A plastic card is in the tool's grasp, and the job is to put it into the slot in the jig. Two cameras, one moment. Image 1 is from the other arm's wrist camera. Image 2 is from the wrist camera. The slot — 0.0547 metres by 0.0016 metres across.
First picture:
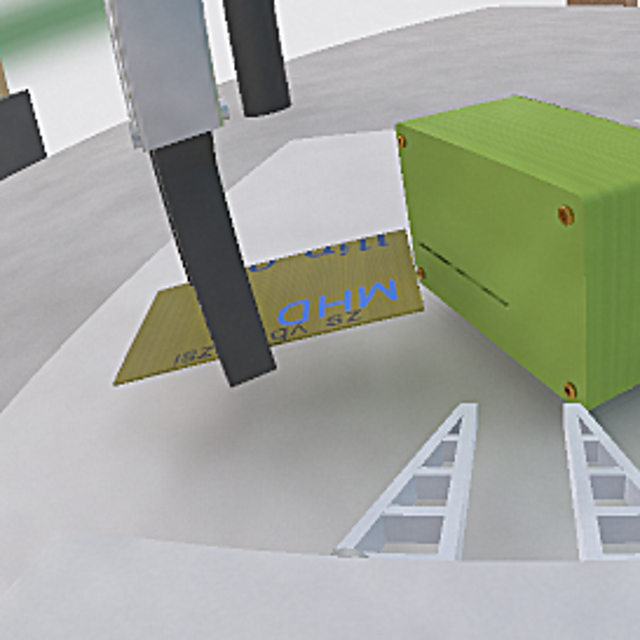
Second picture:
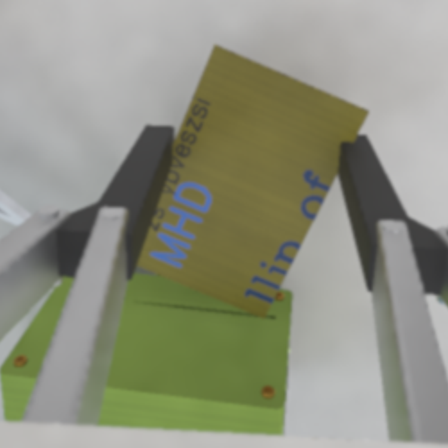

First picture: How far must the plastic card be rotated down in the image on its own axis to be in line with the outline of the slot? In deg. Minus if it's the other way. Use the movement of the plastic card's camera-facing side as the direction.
1.6
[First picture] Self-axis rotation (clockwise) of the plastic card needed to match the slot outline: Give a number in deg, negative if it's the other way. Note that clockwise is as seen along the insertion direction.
1.6
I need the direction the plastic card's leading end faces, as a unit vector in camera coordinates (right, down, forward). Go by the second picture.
[-0.39, 0.88, 0.26]
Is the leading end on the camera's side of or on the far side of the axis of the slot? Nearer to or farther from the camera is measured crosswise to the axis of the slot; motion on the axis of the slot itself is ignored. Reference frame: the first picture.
Camera's side
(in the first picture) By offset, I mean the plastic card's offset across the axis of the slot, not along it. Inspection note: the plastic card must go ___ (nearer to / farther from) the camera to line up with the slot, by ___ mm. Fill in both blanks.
Farther from, 5.6 mm
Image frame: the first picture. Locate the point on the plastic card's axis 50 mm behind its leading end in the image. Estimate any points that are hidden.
[246, 304]
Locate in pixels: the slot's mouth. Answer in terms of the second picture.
[203, 309]
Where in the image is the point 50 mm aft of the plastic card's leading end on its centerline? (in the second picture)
[248, 172]
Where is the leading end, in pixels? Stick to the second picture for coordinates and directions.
[194, 289]
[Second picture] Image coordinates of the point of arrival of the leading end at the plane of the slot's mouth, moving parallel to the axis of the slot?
[194, 323]
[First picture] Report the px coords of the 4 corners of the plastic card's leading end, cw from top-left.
[406, 230], [423, 304], [424, 308], [406, 232]
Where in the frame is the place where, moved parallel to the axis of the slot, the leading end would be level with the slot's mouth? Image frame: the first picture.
[458, 248]
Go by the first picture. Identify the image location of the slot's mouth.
[458, 270]
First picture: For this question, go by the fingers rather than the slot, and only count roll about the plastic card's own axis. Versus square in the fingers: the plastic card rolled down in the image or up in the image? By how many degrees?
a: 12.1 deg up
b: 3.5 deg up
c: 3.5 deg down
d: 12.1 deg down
c
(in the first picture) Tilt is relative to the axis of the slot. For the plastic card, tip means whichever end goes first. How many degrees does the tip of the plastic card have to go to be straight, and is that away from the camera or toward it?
19.3°, away from the camera
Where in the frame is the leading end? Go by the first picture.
[414, 264]
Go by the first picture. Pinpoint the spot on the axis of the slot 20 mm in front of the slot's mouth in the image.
[399, 292]
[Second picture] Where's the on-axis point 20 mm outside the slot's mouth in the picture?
[204, 263]
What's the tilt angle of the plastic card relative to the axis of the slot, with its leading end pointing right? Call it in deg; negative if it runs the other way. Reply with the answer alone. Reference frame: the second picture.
-20.6
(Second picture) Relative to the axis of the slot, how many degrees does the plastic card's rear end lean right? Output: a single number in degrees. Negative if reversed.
20.6
